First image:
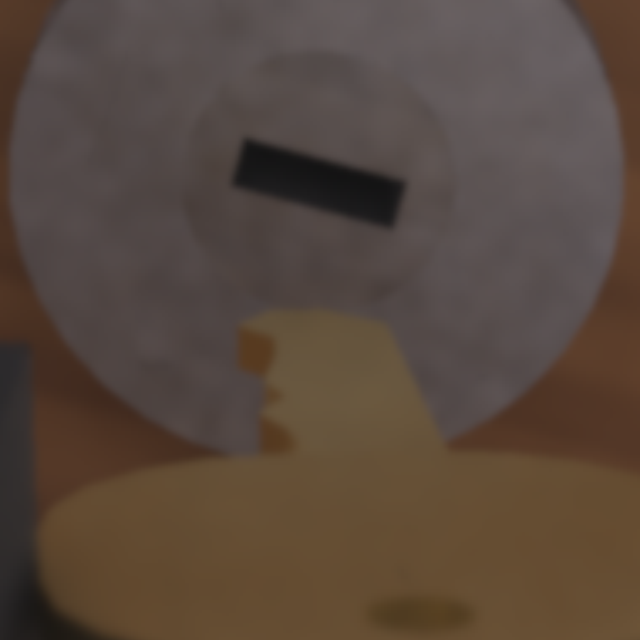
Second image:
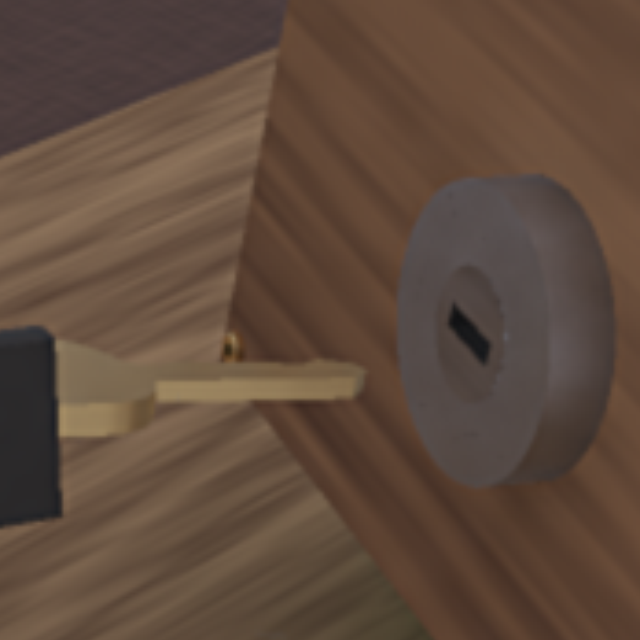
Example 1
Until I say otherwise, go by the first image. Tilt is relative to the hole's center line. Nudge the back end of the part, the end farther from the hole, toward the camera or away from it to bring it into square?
Away from it
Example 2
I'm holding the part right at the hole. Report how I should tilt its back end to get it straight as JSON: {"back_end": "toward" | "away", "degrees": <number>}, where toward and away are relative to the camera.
{"back_end": "away", "degrees": 6}
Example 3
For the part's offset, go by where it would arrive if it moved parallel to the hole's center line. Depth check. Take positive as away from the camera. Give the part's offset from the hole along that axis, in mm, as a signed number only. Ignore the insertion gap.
+4
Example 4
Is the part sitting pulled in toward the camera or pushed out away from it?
Pushed out away from the camera, 4 mm.
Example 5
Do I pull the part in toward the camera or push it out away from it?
Pull it in toward the camera, 4 mm.
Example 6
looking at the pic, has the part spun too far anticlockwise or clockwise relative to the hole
anticlockwise
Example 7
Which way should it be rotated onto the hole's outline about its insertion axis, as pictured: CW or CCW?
CW
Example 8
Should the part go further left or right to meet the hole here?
right
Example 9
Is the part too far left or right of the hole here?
left
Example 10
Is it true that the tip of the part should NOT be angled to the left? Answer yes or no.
yes
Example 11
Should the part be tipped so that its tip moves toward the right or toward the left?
Its tip should move toward the right.
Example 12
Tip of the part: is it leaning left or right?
Left.
